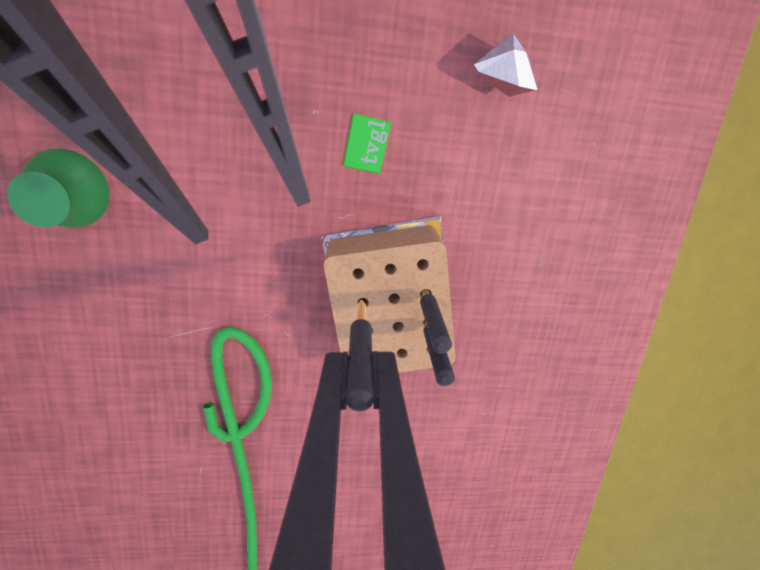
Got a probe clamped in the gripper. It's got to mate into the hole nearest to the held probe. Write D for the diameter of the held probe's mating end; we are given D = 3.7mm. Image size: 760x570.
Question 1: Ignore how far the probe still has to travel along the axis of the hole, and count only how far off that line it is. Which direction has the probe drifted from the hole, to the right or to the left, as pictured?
It has drifted to the right.

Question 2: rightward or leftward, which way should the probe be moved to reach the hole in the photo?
leftward

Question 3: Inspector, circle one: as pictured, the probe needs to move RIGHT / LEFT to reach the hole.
Left

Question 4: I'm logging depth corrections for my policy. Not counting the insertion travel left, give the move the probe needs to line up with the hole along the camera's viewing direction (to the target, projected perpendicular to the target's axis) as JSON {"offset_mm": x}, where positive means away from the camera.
{"offset_mm": 2.4}

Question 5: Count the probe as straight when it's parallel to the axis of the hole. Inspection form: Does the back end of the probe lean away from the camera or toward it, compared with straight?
The back end leans 2° away from the camera.
